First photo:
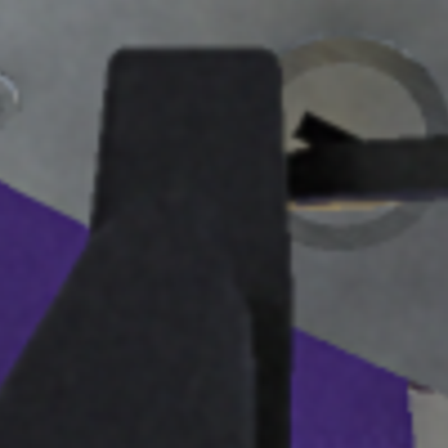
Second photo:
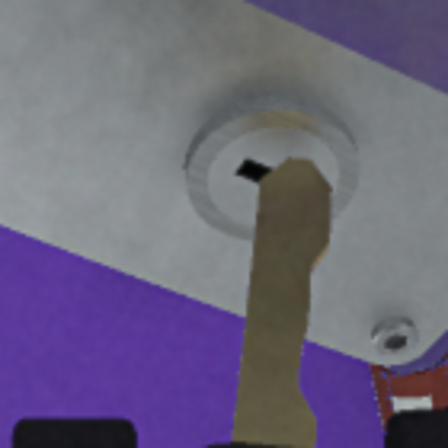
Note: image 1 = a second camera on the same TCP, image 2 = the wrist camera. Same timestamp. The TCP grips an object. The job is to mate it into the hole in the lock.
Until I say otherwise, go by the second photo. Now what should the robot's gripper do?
Swing the object's back end 11 degrees right and 14 degrees closer to the camera, pivoting on its tip. Twist it 28 degrees clockwise, as seen from its back end. Move the object 2.8 mm left and 3.4 mm farther from the camera. Then slide it straight in.
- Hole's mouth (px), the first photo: (342, 145)
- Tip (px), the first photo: (317, 198)
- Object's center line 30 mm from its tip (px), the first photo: (414, 179)
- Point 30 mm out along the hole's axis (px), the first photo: (378, 241)
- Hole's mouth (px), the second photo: (273, 179)
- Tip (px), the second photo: (299, 163)
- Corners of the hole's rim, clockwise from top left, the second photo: (246, 157), (312, 184), (299, 200), (233, 173)
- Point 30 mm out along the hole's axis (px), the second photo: (302, 408)
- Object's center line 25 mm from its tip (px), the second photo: (278, 395)
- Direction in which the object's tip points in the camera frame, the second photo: [0.16, -0.74, 0.65]
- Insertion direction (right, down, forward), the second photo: [0.03, -0.54, 0.84]
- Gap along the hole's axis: 2.2 mm
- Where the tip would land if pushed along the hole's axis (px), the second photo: (296, 149)
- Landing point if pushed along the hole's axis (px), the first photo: (316, 192)
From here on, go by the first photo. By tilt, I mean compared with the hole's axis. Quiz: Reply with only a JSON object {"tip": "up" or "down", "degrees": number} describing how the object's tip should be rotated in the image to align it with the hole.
{"tip": "up", "degrees": 16}
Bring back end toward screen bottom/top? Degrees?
Toward screen bottom, 16°
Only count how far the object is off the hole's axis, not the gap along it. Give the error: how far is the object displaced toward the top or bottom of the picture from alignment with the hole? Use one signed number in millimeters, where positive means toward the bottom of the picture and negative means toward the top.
+3.8 mm
